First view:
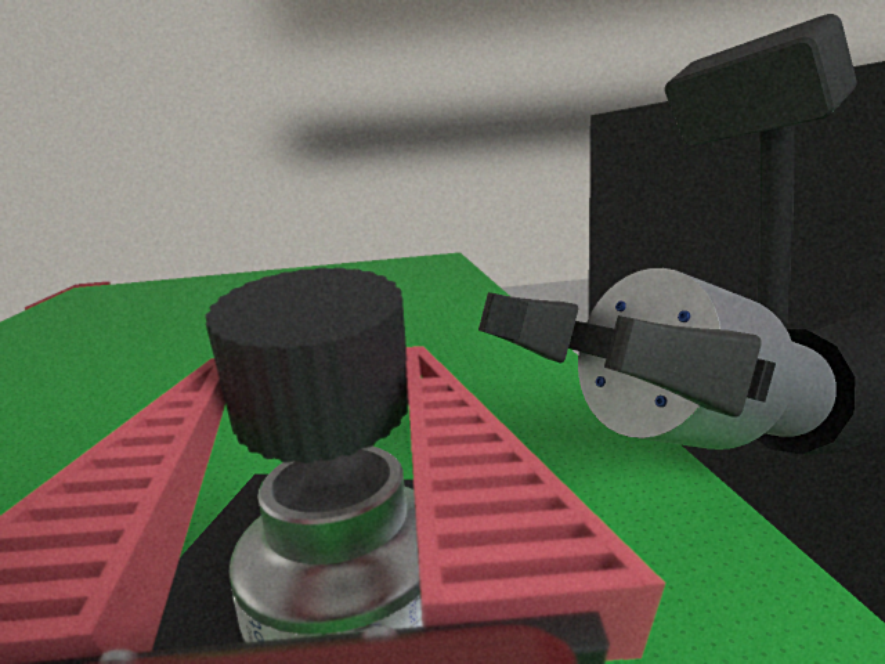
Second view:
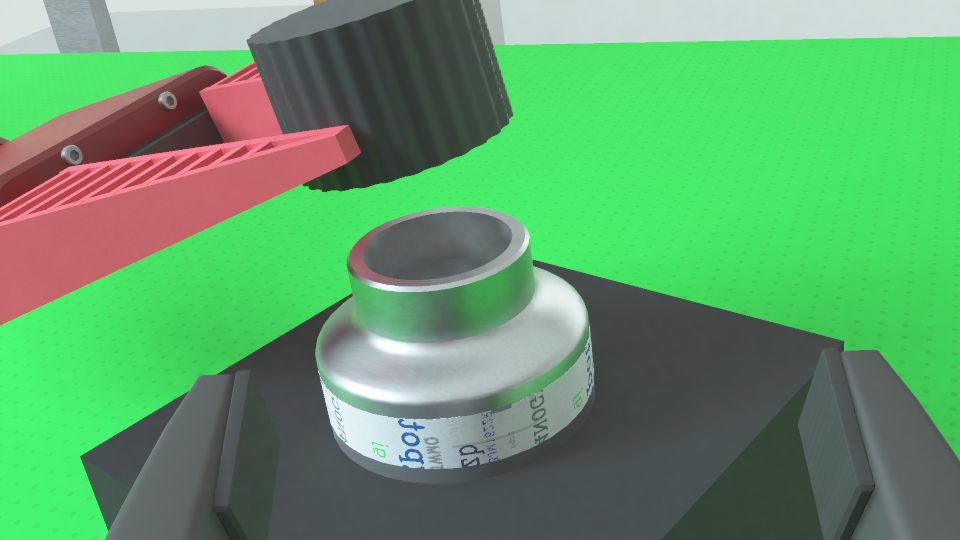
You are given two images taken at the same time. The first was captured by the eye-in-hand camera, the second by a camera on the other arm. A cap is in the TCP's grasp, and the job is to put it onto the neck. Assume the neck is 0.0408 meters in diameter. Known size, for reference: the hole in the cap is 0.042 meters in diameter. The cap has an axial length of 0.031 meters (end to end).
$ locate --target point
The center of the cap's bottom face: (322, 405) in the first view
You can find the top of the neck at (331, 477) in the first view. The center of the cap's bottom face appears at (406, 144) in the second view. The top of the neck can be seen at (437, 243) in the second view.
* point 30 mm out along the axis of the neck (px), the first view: (317, 379)
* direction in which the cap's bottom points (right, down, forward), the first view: [0.04, 0.89, 0.46]
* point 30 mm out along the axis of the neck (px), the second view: (415, 114)
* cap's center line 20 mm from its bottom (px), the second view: (375, 53)
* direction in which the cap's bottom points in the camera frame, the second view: [0.29, 0.88, 0.38]
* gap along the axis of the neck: 23.6 mm
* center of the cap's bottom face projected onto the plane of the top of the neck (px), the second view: (423, 244)
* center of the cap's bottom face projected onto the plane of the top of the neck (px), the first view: (333, 482)
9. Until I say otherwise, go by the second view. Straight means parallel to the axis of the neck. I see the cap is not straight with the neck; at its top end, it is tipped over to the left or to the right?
It is tipped to the left.
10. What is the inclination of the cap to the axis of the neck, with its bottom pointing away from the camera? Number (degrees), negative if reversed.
-4.6
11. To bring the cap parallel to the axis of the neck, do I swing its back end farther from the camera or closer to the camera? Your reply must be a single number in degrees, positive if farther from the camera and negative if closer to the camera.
-4.6
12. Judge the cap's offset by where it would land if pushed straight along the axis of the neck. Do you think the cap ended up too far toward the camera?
No
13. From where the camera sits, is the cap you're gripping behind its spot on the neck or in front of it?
Behind
